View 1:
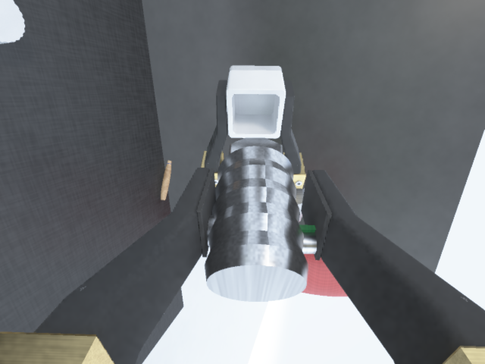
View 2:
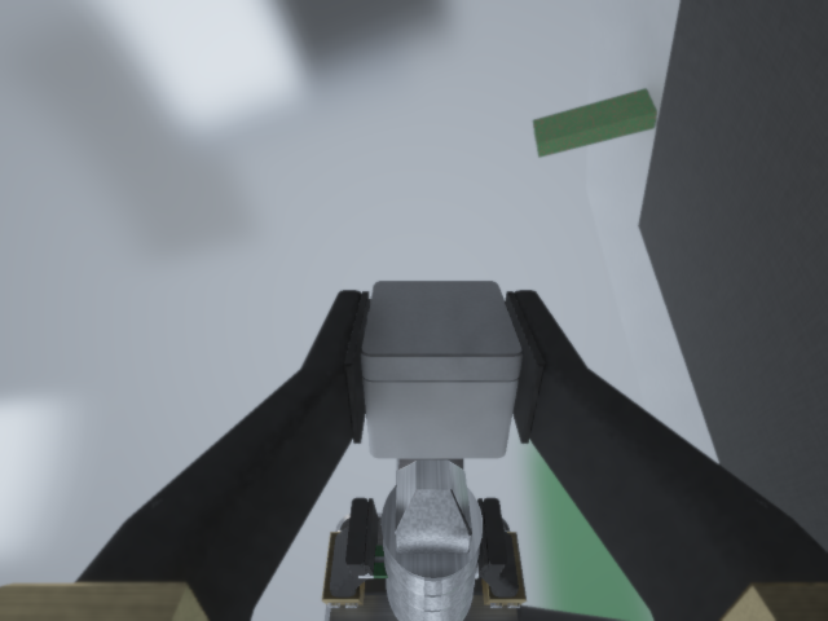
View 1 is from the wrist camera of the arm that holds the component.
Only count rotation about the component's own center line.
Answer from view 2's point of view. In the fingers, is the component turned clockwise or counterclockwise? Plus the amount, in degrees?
0 degrees

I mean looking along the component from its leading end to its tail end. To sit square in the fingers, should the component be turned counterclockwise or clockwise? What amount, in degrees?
0 degrees
